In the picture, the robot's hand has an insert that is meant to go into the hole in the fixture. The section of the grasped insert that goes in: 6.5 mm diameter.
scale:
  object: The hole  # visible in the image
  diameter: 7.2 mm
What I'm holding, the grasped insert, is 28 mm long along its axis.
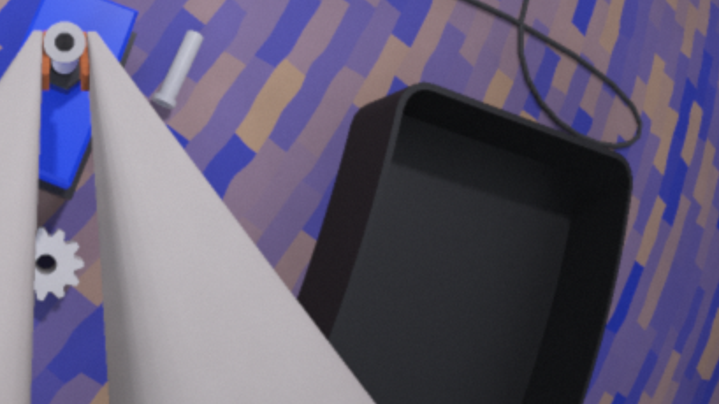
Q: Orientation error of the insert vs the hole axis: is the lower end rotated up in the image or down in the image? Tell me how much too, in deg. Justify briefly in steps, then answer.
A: Lower end at [64, 61]
20 mm back along its center line: [64, 48]
If it were straight, that would be at [67, 40]
The difference has a component of 7.4 px down in the image
At about 4.35 px/mm, that's 7.4 / 4.35 = 1.7 mm
Its top leans asin(1.7 / 20) = 5° that way, so its lower end points up in the image
Answer: 5° up

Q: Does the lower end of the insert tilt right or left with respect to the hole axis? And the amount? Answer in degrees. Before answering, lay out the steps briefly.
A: Lower end at [64, 61]
20 mm back along its center line: [64, 48]
If it were straight, that would be at [67, 40]
The difference has a component of 2.9 px left
At about 4.52 px/mm, that's 2.9 / 4.52 = 0.6 mm
Its top leans asin(0.6 / 20) = 2° that way, so its lower end points right
Answer: 2° right

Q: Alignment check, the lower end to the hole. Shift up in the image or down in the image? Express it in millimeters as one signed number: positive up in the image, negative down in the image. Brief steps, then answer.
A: Lower end at [64, 61], hole at [63, 62]
Gap along the axis ≈ 4.1 mm
Pushed straight in, it lands at [64, 64]
Its miss has a component of 2.5 px down in the image
Scale that way ≈ 3.76 px/mm
Offset = 2.5 / 3.76 = 0.7 mm
Answer: +0.7

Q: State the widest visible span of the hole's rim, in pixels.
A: 28

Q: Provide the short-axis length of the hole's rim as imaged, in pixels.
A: 27
